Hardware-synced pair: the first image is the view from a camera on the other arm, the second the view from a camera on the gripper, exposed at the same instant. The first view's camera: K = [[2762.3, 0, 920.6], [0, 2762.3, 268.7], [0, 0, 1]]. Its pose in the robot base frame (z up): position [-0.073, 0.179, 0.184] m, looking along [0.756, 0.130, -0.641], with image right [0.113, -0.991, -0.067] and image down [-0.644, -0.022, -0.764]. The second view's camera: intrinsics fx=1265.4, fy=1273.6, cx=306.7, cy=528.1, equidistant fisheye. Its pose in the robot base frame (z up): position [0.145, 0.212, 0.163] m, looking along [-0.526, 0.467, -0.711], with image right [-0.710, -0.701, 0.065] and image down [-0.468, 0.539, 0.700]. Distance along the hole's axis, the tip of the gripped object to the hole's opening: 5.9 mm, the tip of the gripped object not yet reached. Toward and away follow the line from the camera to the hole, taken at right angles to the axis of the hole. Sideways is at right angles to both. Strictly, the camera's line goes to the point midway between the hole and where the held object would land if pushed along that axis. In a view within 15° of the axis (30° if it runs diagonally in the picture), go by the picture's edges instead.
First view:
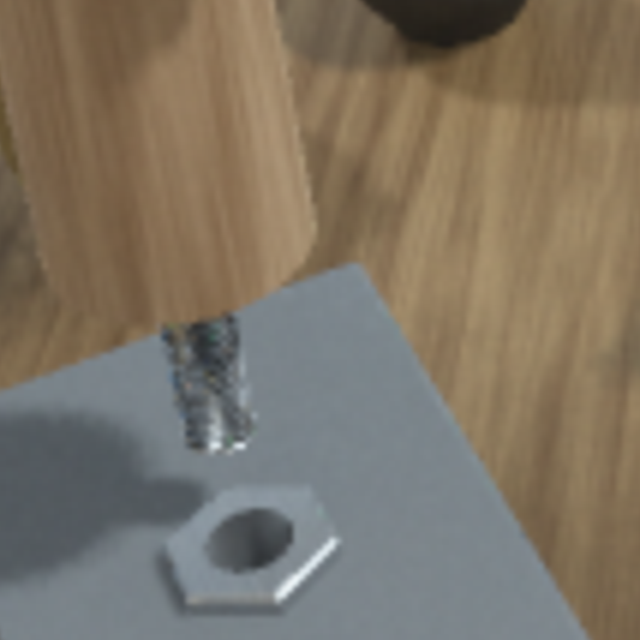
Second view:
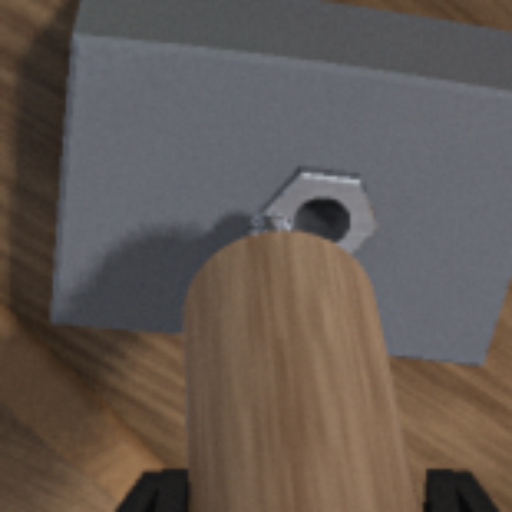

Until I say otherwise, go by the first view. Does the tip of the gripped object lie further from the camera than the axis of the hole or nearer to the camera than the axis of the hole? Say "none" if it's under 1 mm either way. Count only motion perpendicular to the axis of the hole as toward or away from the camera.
further
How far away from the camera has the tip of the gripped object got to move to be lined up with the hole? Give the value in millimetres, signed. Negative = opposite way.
-7.1
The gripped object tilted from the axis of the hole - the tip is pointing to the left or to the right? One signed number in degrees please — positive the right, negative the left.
-4
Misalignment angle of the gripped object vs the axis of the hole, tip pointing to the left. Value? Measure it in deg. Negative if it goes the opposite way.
+4
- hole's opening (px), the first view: [249, 540]
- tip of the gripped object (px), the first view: [220, 434]
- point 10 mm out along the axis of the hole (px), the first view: [221, 453]
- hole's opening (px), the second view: [321, 222]
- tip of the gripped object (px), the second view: [270, 232]
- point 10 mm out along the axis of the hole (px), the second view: [327, 264]
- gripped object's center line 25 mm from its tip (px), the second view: [282, 340]
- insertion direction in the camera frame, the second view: [-0.06, -0.70, 0.71]
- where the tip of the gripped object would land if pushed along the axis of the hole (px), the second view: [268, 208]
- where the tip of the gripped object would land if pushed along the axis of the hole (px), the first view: [236, 484]
